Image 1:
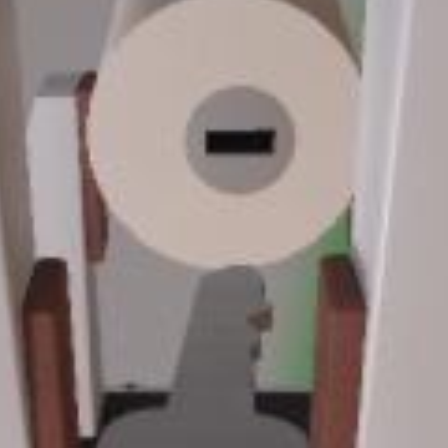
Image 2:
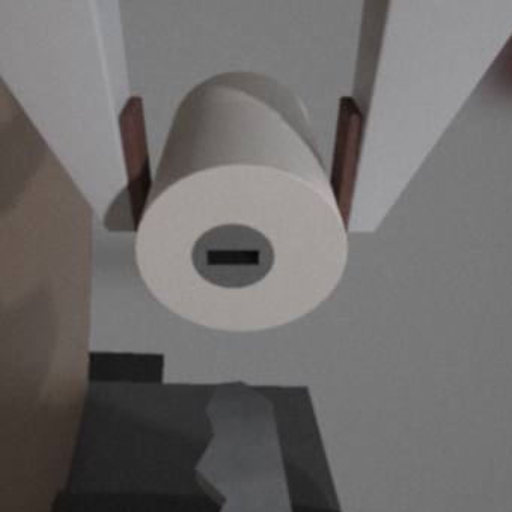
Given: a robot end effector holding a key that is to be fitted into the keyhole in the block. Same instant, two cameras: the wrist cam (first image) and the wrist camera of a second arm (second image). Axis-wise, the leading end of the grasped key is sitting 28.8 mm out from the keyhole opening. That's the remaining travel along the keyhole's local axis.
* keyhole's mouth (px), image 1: (239,142)
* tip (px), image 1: (241,276)
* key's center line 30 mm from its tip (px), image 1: (210,428)
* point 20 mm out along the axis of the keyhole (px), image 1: (242,205)
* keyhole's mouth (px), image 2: (233,257)
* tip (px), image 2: (230,389)
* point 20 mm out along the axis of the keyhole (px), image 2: (230,352)
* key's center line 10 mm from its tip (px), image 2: (239,481)
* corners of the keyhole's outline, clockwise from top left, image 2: (206,250), (259,250), (259,264), (207,264)
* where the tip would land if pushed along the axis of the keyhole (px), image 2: (233,236)
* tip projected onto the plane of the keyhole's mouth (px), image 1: (238,176)
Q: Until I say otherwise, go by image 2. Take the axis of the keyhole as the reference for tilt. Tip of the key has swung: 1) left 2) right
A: 1
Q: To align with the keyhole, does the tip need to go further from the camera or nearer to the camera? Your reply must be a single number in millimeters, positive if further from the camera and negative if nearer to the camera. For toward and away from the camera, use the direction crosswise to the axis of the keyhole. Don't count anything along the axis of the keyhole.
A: 4.6
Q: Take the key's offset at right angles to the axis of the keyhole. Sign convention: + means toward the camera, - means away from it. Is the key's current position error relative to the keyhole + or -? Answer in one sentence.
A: The error is +.
